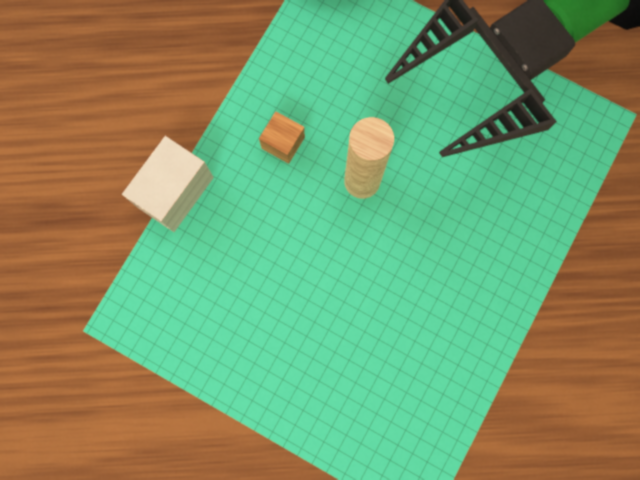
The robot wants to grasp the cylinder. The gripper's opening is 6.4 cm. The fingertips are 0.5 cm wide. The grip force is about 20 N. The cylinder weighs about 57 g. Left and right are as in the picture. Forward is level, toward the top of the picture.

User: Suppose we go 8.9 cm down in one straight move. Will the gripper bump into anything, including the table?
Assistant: No.
